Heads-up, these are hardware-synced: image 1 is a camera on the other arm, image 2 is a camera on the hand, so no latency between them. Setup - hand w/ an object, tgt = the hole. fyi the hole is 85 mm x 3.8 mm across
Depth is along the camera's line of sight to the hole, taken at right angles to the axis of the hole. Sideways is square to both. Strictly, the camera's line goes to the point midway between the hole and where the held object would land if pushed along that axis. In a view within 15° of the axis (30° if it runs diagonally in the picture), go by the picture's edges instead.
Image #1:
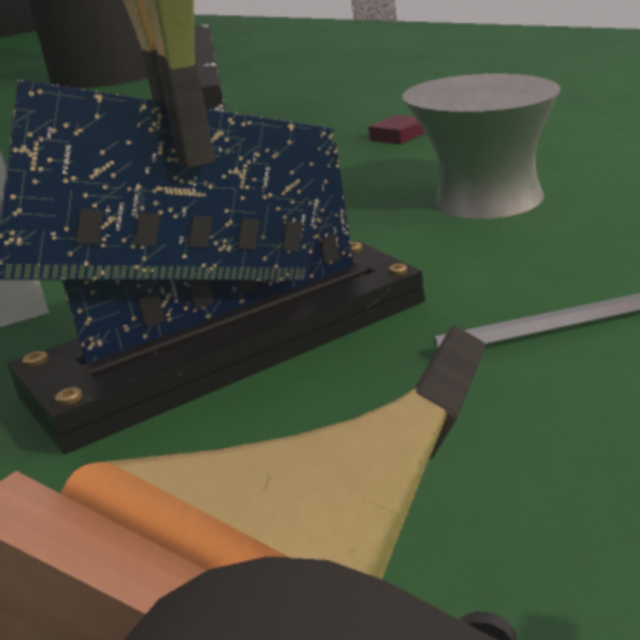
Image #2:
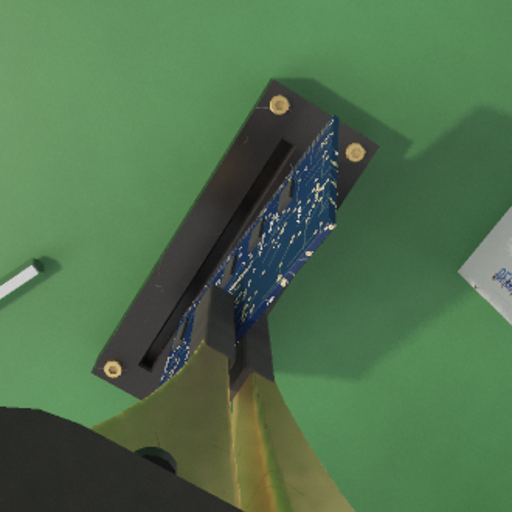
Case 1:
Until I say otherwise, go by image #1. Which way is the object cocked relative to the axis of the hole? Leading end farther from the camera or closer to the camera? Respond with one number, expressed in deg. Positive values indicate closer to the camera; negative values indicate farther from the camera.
9
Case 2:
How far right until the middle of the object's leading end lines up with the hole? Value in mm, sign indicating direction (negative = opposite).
18
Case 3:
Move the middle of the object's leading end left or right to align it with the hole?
Right
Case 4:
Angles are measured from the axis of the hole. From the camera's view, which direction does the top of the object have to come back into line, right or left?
Left
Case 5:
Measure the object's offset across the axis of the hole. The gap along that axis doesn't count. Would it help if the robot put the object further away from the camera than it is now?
Yes
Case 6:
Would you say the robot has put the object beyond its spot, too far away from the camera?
No
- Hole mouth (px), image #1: [246, 315]
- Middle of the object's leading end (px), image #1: [170, 279]
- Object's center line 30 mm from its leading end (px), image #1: [186, 173]
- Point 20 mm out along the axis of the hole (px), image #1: [234, 255]
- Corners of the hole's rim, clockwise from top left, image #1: [90, 371], [367, 267], [373, 271], [95, 376]
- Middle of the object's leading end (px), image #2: [251, 228]
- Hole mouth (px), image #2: [215, 258]
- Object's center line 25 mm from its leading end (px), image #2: [237, 286]
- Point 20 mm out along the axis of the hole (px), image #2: [213, 281]
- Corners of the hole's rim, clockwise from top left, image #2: [283, 139], [294, 146], [150, 370], [140, 364]
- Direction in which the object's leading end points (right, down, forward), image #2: [0.14, -0.47, 0.87]
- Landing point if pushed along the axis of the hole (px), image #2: [249, 212]
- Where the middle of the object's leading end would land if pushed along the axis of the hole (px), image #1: [183, 337]
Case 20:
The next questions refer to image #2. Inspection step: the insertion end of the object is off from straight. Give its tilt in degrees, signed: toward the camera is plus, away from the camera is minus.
19°
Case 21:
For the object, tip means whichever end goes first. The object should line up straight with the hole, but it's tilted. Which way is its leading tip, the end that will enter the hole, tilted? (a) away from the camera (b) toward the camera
b
